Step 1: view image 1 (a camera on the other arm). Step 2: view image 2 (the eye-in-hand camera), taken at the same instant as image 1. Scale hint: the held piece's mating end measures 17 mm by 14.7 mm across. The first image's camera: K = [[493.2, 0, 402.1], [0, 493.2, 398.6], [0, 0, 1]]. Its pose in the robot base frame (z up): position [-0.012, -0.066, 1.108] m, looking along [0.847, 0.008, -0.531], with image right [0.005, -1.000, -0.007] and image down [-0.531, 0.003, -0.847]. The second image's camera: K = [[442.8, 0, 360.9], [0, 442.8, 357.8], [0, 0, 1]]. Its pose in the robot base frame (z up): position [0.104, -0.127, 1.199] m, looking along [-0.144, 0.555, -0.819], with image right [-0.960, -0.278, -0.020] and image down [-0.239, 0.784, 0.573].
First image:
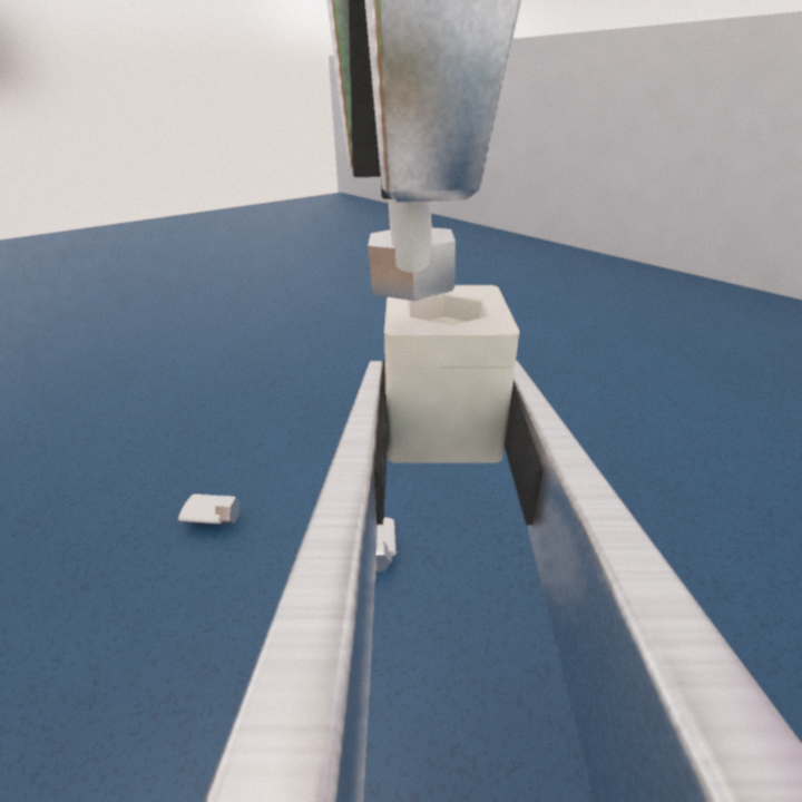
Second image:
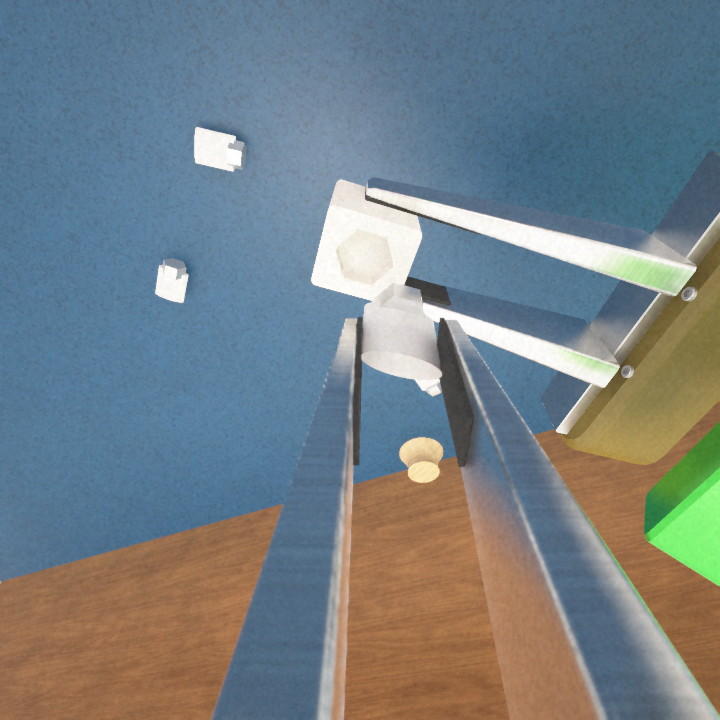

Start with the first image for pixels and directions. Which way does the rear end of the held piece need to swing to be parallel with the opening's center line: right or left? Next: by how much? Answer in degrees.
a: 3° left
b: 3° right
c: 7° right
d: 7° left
b
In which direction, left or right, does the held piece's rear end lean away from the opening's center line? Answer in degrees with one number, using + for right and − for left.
-3
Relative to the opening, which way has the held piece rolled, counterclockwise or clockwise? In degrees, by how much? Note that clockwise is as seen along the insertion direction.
0°
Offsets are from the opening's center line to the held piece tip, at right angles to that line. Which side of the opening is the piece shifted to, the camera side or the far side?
The camera side, 13.8 mm.
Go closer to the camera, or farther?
Farther.
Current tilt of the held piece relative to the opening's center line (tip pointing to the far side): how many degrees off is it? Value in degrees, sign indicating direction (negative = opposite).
0
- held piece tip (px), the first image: (413, 286)
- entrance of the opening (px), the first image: (447, 307)
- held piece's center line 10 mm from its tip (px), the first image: (410, 230)
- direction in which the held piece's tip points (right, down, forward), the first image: [0.05, 0.85, 0.52]
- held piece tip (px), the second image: (398, 305)
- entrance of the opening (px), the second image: (364, 259)
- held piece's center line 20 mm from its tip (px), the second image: (400, 342)
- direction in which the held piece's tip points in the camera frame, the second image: [0.04, -0.61, 0.79]
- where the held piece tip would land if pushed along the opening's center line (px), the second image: (397, 291)
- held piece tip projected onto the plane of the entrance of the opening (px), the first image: (412, 332)
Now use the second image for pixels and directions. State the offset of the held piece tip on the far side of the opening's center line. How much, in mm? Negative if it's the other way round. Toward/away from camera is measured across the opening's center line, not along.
+11.6
